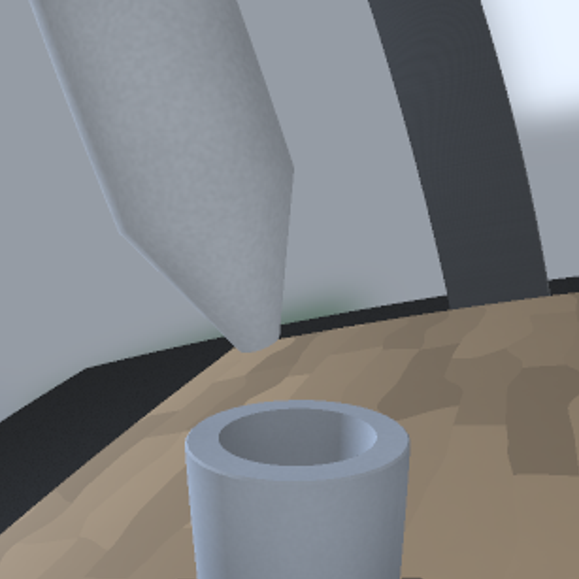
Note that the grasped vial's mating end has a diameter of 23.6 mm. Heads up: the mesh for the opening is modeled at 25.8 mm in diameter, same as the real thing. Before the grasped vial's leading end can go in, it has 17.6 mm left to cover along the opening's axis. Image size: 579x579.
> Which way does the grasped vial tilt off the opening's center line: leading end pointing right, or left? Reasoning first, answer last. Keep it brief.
Leading end at (259, 342)
30 mm back along its center line: (182, 134)
If it were straight, that would be at (255, 122)
The difference has a component of 70.7 px left
At about 7.87 px/mm, that's 70.7 / 7.87 = 9.0 mm
Its tail end leans asin(9.0 / 30) = 17° that way, so its leading end points right
Answer: Right
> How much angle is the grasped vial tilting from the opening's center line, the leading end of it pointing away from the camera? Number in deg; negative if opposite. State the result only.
8
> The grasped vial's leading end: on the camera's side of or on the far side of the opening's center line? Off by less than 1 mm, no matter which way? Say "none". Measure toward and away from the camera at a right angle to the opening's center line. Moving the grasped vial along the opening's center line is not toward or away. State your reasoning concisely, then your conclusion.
Leading end at (259, 342), opening at (297, 433)
Gap along the axis ≈ 17.6 mm
Pushed straight in, it lands at (262, 460)
Its miss has a component of 26.2 px towards the camera
Scale that way ≈ 2.44 px/mm
Offset = 26.2 / 2.44 = 10.7 mm
Answer: Camera's side
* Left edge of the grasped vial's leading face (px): (238, 349)
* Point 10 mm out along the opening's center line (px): (297, 374)
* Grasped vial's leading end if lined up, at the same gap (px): (296, 327)
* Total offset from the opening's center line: 12.1 mm
